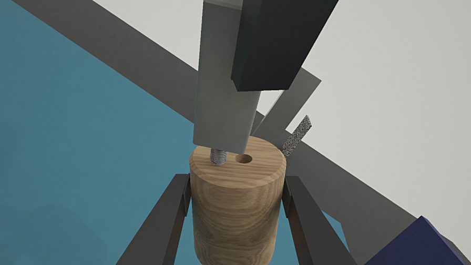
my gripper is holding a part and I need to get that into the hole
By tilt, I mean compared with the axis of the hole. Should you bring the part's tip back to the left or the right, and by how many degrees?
The right, 7°
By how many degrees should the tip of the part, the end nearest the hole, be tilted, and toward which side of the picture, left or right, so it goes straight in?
7° to the right
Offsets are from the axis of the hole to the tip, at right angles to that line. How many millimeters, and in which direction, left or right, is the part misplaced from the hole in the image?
11.9 mm, left
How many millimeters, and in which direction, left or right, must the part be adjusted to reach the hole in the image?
11.9 mm, right
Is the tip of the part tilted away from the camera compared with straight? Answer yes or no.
yes
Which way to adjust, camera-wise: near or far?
Far.
